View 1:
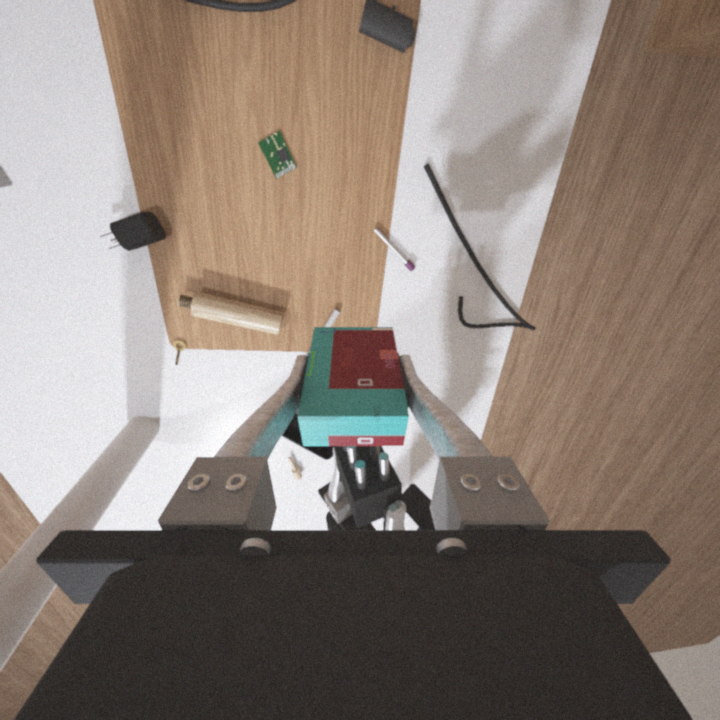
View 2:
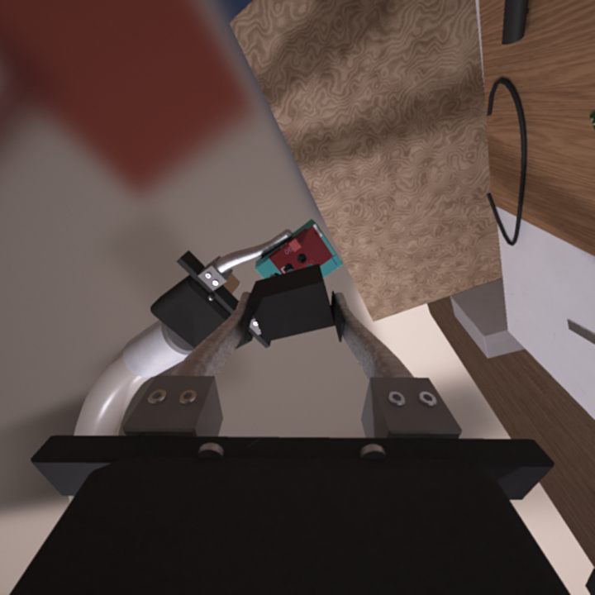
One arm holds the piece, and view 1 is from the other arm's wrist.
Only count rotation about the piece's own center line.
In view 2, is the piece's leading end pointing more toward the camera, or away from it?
away
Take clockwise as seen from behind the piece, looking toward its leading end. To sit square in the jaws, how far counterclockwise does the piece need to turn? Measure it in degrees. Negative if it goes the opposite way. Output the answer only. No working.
-17
